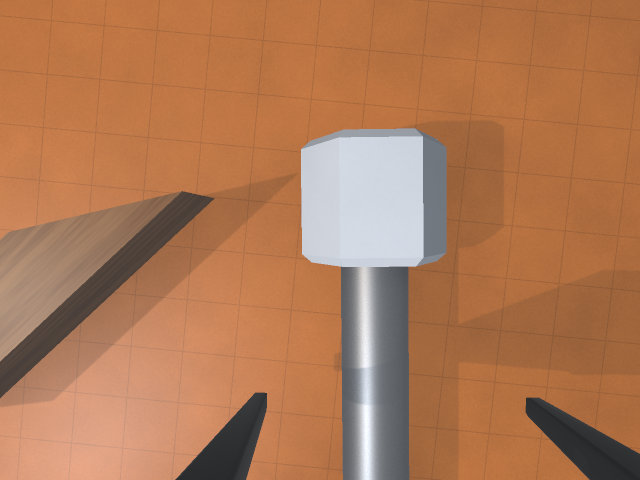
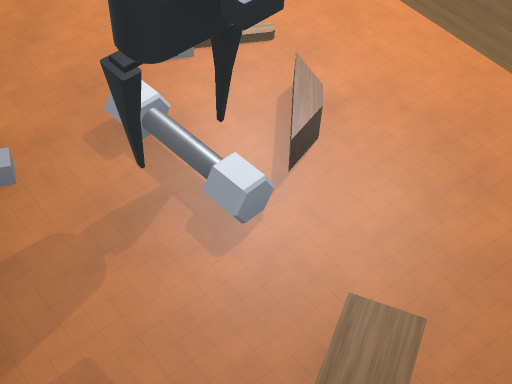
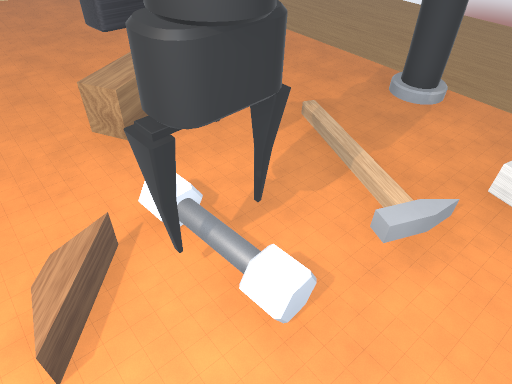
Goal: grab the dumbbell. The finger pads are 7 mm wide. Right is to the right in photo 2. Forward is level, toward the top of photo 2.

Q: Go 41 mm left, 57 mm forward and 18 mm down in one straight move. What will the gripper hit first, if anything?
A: Nothing
